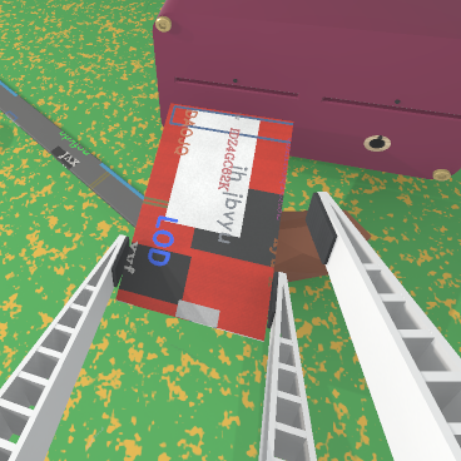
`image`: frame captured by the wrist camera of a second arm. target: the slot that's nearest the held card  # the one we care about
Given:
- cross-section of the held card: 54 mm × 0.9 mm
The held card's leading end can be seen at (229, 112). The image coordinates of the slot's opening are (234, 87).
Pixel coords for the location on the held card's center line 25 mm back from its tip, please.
(219, 163)
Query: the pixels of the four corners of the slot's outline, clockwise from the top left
(176, 78), (297, 94), (296, 97), (176, 81)
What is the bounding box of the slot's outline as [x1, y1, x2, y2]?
[176, 78, 297, 97]
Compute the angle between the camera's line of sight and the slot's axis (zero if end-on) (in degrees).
42
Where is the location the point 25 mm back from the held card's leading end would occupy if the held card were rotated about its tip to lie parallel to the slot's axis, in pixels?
(219, 155)
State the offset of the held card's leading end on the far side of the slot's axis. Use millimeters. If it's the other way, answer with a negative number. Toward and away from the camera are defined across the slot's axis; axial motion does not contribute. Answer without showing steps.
3.8
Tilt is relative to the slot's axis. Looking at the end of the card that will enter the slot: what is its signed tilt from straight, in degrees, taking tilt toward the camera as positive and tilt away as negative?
16°
